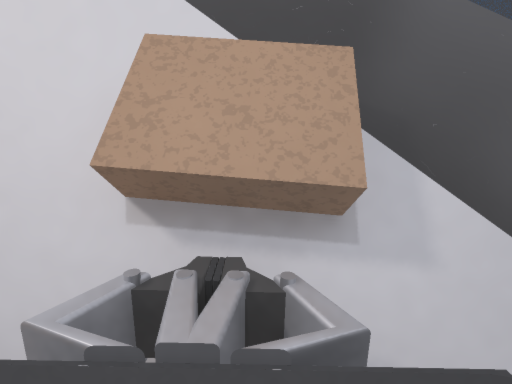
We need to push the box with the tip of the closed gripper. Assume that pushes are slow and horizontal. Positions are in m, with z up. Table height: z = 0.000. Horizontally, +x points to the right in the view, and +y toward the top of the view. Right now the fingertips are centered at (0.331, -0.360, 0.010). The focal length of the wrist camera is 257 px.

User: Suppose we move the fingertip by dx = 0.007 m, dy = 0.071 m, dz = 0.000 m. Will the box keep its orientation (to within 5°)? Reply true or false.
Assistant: true

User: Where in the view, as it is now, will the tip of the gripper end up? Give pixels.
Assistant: (242, 128)

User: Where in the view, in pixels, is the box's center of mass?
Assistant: (239, 121)

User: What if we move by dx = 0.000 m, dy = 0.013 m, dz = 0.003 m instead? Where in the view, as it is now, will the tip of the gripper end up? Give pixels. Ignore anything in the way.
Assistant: (221, 246)
